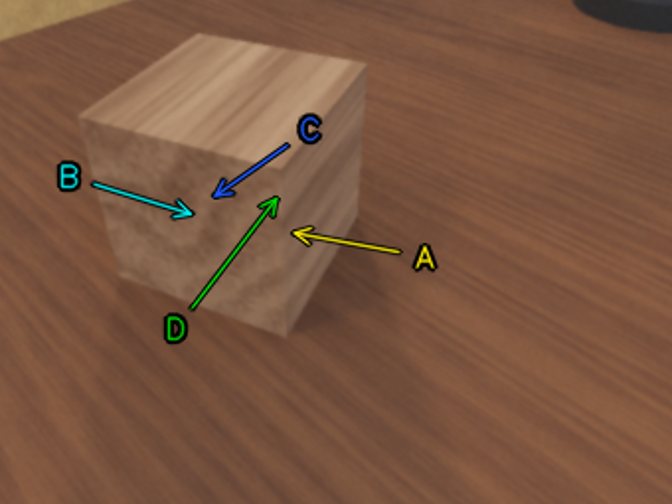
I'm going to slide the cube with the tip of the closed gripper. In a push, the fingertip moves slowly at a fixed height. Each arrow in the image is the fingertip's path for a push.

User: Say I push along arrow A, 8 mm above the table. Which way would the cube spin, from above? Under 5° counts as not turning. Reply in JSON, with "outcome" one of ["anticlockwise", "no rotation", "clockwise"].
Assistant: {"outcome": "no rotation"}
